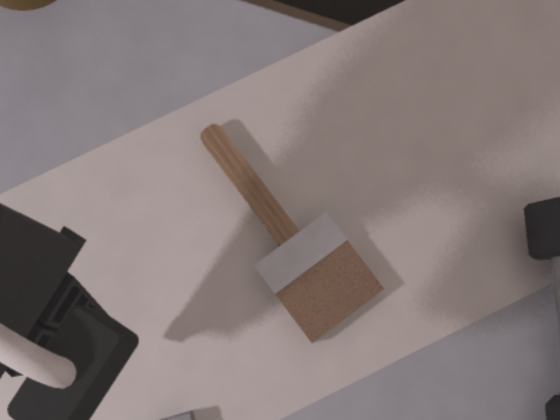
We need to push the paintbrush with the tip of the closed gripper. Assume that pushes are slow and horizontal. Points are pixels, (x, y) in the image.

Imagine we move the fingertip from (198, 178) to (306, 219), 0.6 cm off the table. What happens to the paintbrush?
It slides, and turns clockwise by about 30° (seen from above).
